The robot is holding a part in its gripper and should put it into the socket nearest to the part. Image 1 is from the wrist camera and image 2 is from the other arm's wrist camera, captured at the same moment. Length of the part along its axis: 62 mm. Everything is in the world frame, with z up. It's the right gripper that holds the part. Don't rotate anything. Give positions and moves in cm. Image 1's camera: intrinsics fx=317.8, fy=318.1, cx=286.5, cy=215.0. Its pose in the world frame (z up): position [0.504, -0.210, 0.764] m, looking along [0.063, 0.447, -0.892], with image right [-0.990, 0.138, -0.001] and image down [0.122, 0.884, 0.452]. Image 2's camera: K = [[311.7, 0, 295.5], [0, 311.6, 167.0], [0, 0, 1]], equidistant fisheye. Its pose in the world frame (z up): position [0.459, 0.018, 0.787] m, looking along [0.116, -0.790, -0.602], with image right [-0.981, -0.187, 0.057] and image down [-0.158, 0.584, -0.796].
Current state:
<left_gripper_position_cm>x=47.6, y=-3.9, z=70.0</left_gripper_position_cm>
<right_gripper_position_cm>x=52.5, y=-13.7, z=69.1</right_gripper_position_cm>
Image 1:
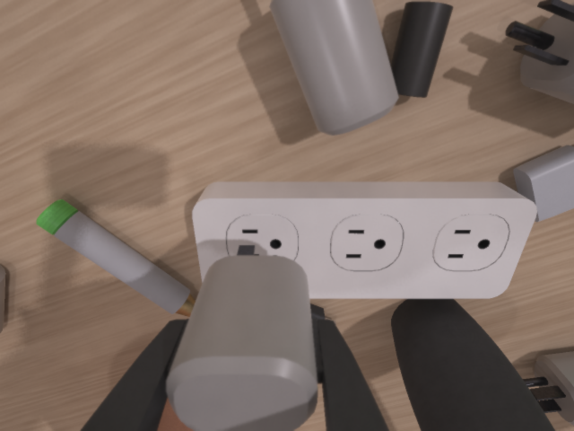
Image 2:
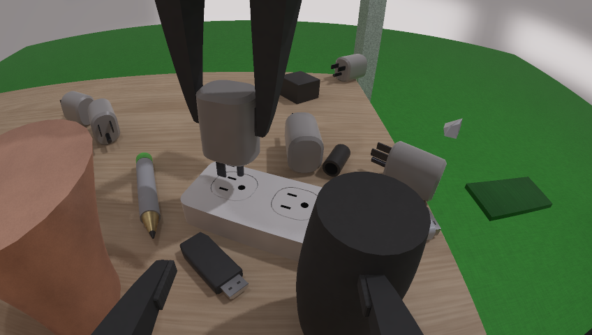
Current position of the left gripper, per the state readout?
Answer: x=47.6, y=-3.9, z=70.0
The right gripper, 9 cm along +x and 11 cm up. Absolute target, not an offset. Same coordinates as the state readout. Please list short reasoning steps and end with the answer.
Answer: Now at x=52.5, y=-13.7, z=69.1
Move by x=9.0, y=0.0, z=11.0
x: 52.5 + 9.0 = 61.5
y: -13.7 + 0.0 = -13.7
z: 69.1 + 11.0 = 80.1
Answer: x=61.5, y=-13.7, z=80.1
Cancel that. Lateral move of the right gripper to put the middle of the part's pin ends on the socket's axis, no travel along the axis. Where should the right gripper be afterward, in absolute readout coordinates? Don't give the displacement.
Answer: x=52.5, y=-13.7, z=69.1
